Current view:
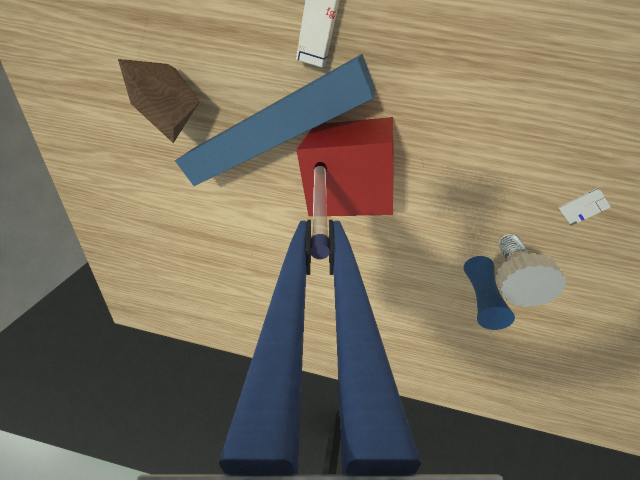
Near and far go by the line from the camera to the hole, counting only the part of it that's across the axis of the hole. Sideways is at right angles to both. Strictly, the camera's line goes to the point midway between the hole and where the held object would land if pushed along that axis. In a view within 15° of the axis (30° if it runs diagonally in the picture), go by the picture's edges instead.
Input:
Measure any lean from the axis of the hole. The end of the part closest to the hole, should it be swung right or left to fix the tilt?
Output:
It should be swung right.
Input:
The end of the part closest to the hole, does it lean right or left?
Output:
It leans left.
